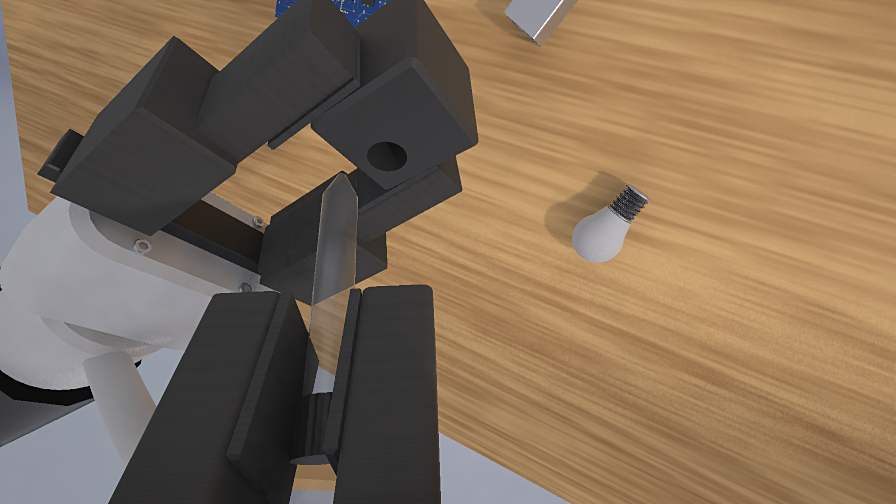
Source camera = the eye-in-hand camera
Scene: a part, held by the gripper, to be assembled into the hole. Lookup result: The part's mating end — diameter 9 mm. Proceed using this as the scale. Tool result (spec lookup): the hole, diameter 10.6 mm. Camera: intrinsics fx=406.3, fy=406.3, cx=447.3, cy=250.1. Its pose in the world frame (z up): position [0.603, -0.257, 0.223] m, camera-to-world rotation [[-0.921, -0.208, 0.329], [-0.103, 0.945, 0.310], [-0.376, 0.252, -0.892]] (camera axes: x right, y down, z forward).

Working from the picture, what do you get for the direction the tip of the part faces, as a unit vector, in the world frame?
[0.45, -0.59, -0.67]
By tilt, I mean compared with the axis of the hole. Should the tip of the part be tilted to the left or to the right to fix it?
The tip should be tilted to the right.
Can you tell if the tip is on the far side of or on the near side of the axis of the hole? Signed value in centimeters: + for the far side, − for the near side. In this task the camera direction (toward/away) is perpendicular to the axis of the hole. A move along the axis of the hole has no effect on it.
0.74
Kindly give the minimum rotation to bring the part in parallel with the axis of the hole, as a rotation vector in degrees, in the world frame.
[-1, 2, -2]
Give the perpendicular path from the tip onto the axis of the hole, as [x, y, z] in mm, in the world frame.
[-12.3, -5.4, -2.4]
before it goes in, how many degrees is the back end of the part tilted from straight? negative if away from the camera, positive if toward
+1.6°
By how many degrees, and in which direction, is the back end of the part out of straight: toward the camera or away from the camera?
1.6°, toward the camera
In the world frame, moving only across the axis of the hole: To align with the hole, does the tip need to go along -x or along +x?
-x
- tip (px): (341, 176)
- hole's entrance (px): (387, 157)
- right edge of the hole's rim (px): (407, 159)
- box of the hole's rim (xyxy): [366, 141, 407, 171]
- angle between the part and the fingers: 14.1 degrees
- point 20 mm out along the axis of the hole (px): (384, 216)
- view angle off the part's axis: 45.5 degrees
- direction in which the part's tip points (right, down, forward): [-0.10, -0.82, 0.56]
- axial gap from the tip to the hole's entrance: 0.17 cm
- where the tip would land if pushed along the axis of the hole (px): (342, 171)
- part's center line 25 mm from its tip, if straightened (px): (332, 253)
